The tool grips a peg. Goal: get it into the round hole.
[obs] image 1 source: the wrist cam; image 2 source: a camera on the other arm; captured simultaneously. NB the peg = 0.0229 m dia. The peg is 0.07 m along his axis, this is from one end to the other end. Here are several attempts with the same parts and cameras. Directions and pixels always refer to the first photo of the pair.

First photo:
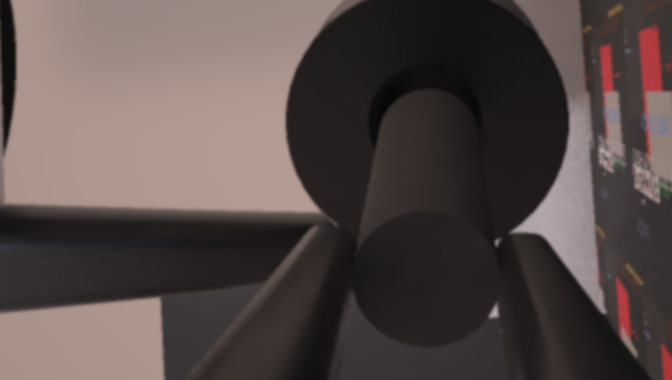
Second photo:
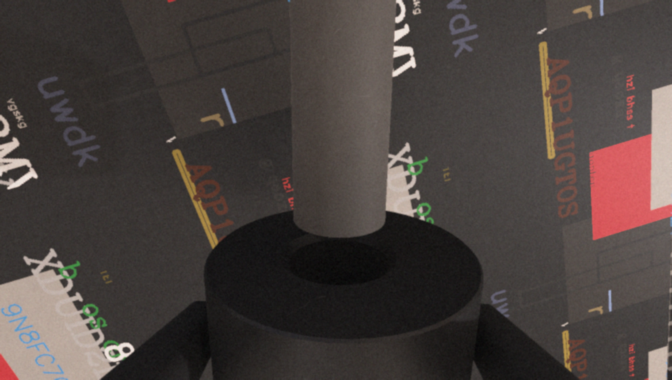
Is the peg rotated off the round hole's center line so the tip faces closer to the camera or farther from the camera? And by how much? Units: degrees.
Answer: 0.0°
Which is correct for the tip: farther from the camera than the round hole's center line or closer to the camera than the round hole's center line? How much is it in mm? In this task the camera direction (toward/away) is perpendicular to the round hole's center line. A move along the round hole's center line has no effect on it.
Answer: 0.0 mm

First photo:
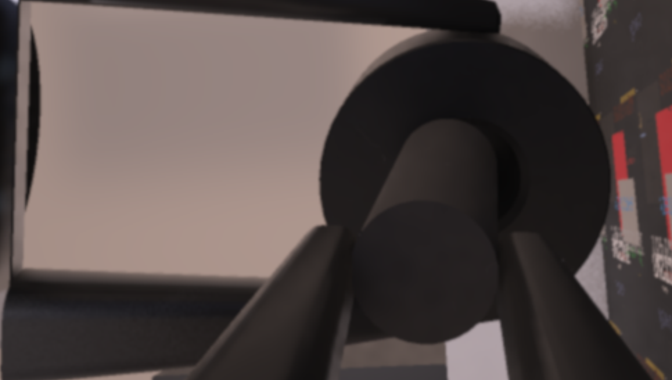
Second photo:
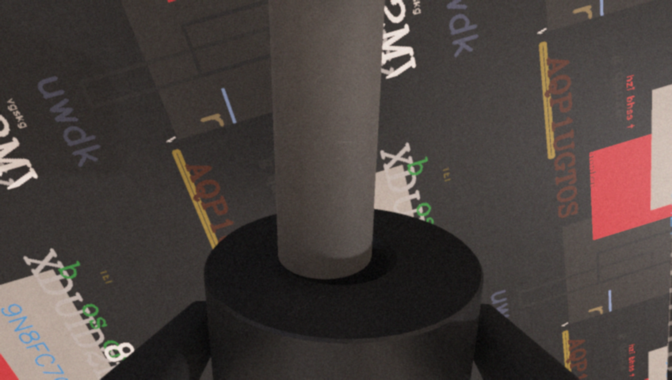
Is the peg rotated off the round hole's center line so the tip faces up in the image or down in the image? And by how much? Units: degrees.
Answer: 0.1° down
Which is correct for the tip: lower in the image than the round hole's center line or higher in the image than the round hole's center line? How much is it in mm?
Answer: 3.8 mm higher

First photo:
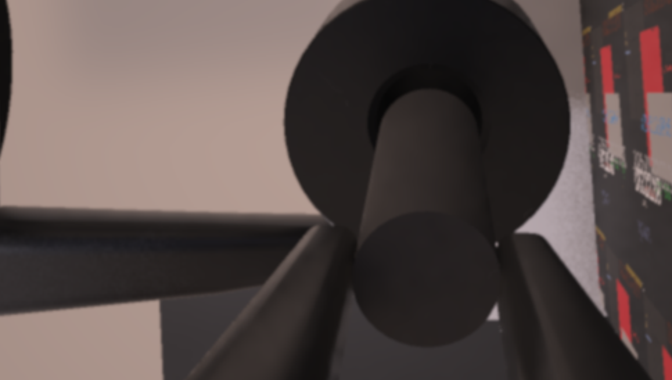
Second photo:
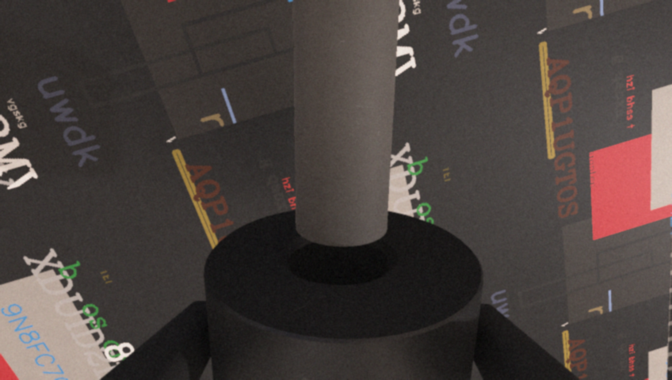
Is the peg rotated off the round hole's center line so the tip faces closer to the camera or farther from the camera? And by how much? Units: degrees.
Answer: 0.1° closer
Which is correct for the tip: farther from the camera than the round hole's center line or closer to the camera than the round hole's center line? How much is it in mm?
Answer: 0.6 mm farther
